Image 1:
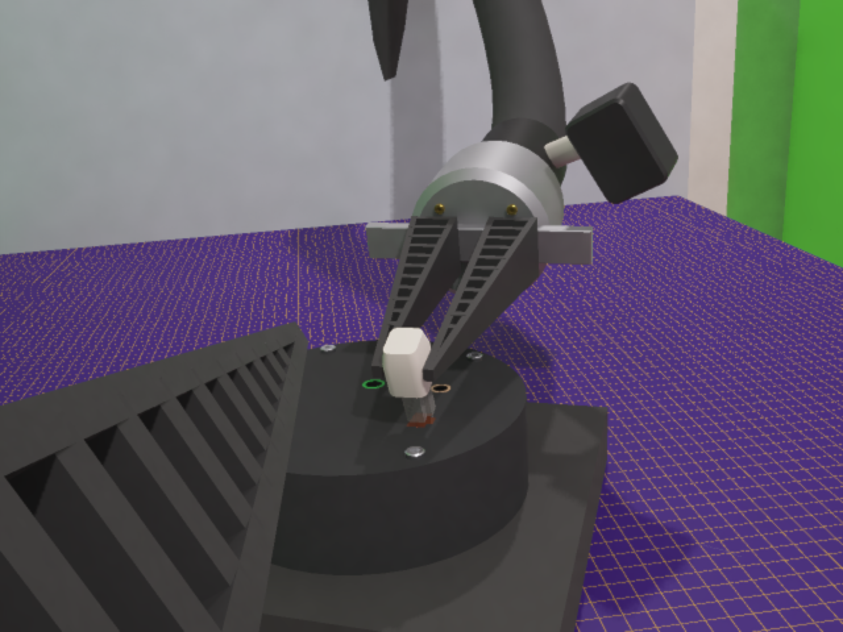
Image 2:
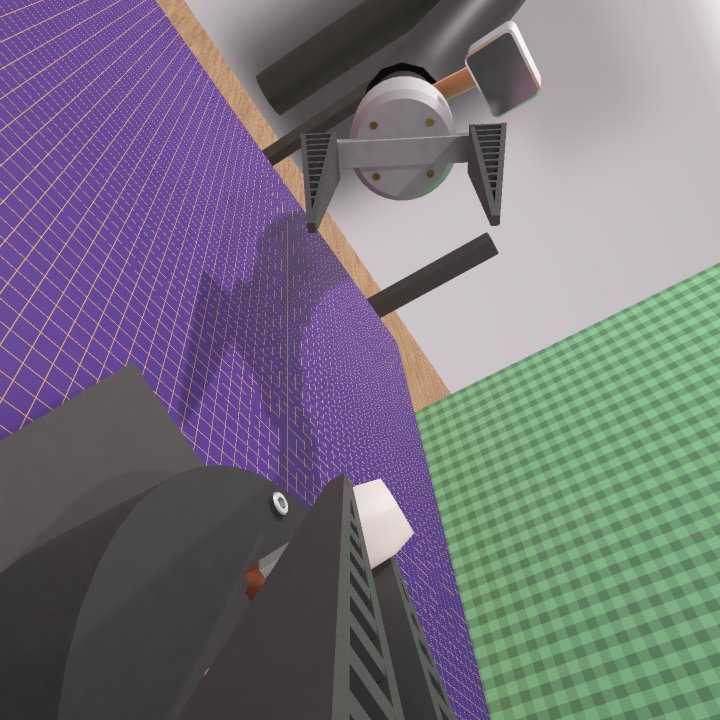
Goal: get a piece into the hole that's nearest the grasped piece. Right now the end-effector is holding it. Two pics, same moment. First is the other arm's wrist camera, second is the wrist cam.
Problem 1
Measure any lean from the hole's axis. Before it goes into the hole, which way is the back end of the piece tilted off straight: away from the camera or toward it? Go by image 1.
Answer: The back end is tilted 19° toward the camera.

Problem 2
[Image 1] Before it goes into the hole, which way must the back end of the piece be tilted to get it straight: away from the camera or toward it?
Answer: The back end must be tilted 19° away from the camera.

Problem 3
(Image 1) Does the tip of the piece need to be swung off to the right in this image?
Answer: No.

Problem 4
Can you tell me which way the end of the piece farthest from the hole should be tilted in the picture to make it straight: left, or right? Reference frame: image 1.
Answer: Right
